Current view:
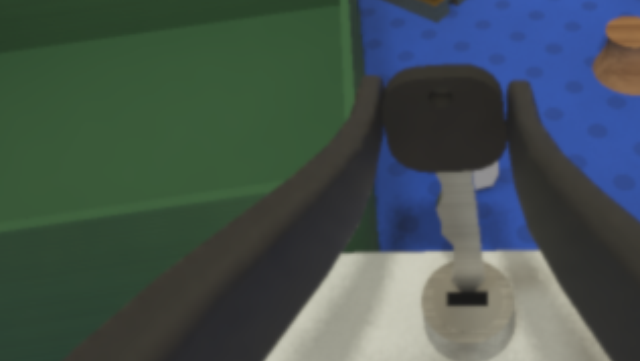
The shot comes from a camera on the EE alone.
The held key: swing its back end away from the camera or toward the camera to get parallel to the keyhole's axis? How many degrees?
toward, 1 degree
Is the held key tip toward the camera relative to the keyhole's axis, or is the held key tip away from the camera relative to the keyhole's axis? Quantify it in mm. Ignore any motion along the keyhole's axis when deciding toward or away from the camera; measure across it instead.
away, 2.4 mm
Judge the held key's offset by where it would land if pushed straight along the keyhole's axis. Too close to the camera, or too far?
Too far.
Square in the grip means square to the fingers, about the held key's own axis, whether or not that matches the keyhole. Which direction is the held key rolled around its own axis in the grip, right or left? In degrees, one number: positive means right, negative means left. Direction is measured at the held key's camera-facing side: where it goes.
0
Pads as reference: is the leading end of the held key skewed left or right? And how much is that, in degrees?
right, 7 degrees
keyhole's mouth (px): (467, 299)
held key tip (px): (467, 286)
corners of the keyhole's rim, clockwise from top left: (446, 291), (487, 291), (488, 306), (446, 306)
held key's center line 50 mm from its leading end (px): (438, 74)
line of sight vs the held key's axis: 38 degrees
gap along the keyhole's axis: 0.3 mm
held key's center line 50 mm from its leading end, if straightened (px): (444, 77)
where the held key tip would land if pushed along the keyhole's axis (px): (467, 287)
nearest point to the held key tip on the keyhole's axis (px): (467, 297)
